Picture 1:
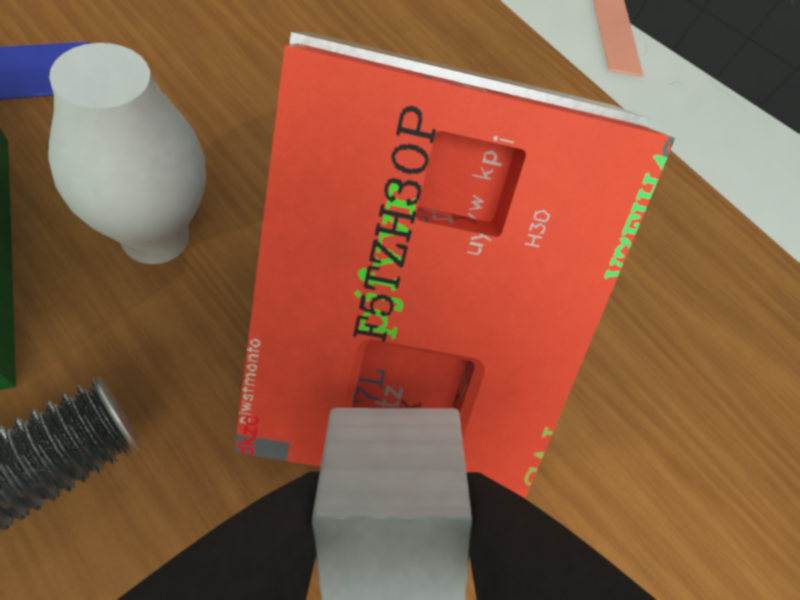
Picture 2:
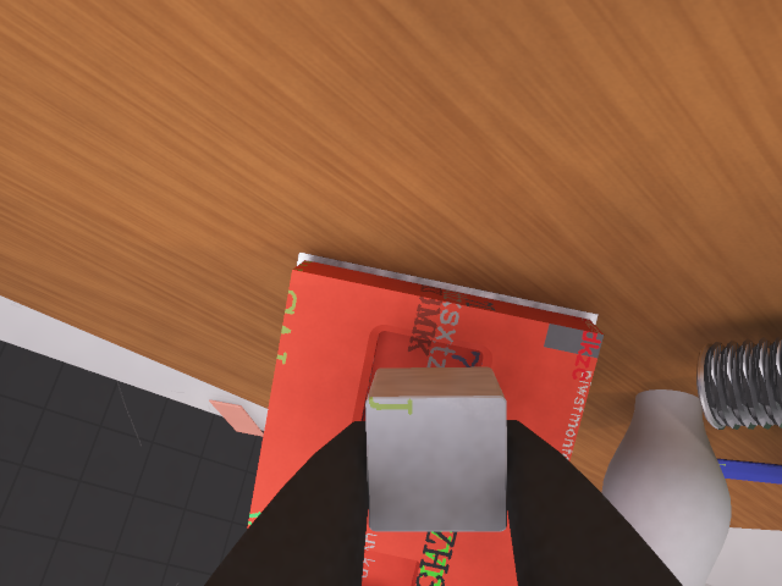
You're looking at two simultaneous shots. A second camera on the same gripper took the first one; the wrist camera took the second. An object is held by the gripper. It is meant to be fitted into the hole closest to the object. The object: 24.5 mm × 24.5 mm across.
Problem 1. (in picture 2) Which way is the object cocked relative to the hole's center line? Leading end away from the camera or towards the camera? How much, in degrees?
away, 5°

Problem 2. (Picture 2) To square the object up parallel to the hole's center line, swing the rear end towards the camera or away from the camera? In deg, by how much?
away, 5°

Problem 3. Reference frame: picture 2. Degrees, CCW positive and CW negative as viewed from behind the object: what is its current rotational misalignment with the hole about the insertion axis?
13°

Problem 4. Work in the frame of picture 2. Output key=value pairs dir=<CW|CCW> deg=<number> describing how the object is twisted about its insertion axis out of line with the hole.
dir=CCW deg=13

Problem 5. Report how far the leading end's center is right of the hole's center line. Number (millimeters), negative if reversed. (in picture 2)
3

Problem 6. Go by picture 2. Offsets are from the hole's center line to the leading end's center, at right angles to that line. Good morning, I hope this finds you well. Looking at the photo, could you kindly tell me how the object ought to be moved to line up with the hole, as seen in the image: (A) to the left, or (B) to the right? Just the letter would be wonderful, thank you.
A
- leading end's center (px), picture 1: [395, 454]
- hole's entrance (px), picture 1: [409, 402]
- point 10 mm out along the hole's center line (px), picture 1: [410, 430]
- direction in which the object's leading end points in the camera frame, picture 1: [0.01, -0.51, 0.86]
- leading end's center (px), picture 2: [434, 424]
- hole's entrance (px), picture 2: [420, 393]
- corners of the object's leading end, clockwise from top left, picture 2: [375, 367], [493, 366], [494, 481], [377, 481]
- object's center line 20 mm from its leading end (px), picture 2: [436, 455]
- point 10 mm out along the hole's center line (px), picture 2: [419, 408]
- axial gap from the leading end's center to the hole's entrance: 18 mm
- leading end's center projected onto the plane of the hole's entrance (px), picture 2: [435, 395]
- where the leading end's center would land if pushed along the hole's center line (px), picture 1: [394, 400]

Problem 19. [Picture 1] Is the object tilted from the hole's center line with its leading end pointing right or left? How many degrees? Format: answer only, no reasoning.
right, 1°

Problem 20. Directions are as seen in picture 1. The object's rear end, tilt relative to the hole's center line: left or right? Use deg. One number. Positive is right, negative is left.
-1
